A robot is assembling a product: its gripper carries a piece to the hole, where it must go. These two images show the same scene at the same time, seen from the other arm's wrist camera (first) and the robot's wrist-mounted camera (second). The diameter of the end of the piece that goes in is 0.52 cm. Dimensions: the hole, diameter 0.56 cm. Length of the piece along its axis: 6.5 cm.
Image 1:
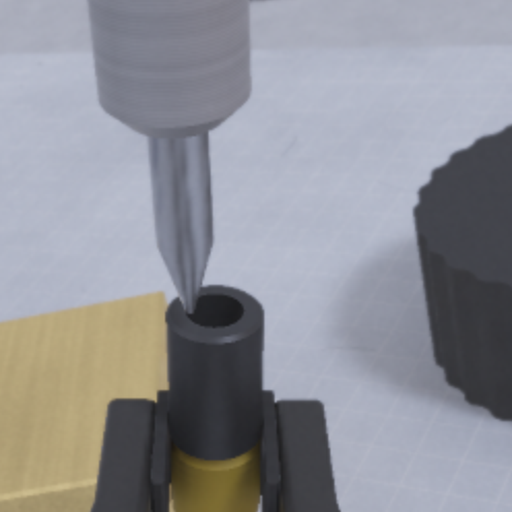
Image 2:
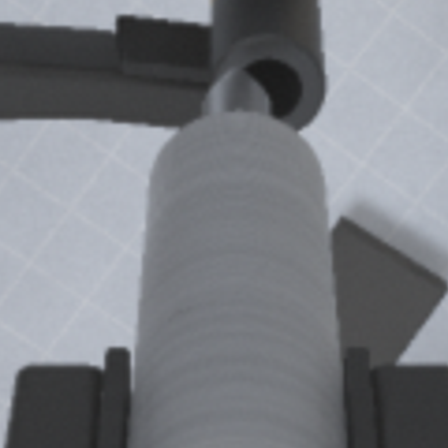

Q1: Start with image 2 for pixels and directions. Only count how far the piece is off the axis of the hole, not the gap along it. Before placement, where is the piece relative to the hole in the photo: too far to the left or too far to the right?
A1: It's too far to the left.
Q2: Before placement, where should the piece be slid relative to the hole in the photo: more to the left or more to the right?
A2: It should be slid more to the right.
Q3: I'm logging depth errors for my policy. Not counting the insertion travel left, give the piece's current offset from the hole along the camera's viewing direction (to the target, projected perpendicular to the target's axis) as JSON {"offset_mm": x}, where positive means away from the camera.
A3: {"offset_mm": -2.8}
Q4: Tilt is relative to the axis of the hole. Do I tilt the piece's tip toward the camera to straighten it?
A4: Yes.
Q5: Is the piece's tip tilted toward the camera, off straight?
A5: No.
